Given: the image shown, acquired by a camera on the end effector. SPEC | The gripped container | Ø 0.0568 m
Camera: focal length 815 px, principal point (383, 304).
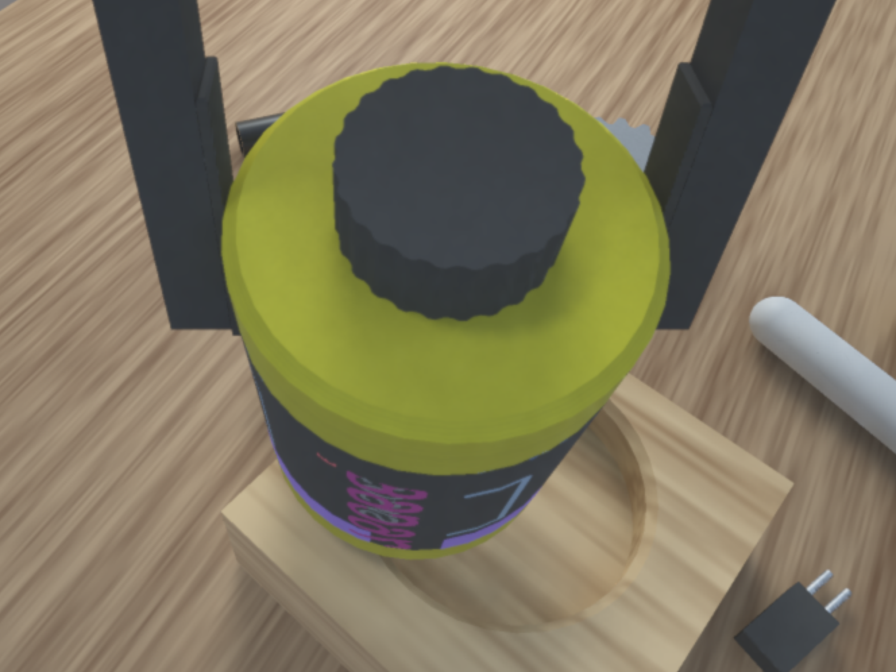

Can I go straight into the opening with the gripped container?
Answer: No. Tilt the gripped container's top 2° to the left and 9° away from the viewer, pivoting on its leading end. Shift the gripped container 21.4 mm to the right and 2.2 mm toward the viewer. Then guide it straight in.
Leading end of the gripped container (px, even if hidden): (411, 418)
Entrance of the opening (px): (505, 476)
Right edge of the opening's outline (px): (648, 511)
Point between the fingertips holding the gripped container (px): (430, 312)
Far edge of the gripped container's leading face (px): (441, 308)
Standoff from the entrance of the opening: 10.7 mm
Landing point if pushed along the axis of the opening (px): (408, 442)
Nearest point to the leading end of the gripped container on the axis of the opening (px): (513, 452)
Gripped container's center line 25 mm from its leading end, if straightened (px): (419, 349)
